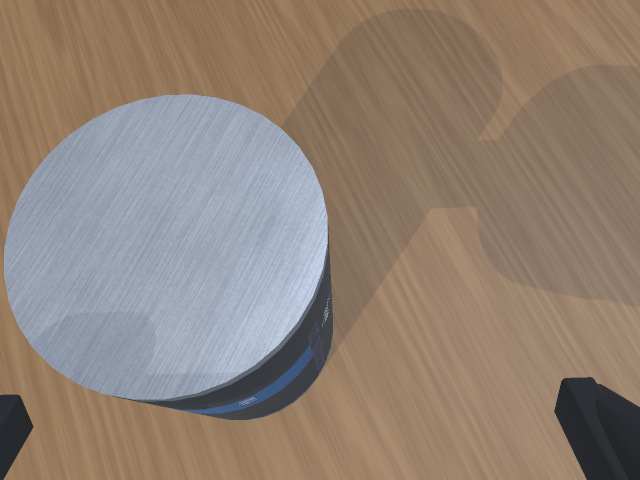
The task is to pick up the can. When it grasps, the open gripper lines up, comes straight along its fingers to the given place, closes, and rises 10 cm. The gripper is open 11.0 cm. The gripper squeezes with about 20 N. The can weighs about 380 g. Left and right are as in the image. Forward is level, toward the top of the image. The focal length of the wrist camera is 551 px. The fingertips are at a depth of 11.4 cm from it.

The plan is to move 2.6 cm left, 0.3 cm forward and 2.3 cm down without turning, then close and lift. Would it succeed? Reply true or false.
false

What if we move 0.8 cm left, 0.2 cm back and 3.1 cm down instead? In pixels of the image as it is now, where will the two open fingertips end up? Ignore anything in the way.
(59, 423) and (482, 411)
